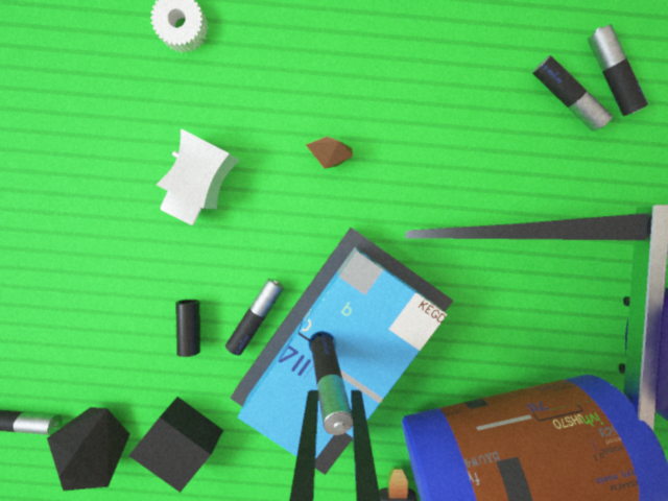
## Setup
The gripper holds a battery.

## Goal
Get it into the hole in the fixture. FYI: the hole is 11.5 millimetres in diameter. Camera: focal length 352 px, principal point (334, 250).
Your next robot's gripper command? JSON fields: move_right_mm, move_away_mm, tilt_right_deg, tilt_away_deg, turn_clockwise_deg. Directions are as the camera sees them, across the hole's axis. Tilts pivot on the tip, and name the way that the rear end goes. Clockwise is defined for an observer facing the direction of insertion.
{"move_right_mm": 0.0, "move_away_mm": 0.0, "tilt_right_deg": -10, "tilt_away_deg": -15, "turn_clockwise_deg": 0}

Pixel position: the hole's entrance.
(322, 344)

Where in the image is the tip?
(322, 345)

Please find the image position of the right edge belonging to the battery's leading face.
(333, 345)

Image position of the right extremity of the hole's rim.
(334, 345)

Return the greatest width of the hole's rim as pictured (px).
25 px

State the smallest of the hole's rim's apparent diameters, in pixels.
24 px

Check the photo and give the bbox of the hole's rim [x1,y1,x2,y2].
[309, 331, 334, 356]

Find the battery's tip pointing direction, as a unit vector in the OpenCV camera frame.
[-0.16, -0.36, 0.92]

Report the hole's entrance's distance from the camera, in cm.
16.7 cm

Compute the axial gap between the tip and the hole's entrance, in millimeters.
1.9 mm

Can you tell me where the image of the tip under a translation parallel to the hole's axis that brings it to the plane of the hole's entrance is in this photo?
(322, 343)

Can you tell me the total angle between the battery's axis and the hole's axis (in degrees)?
18°
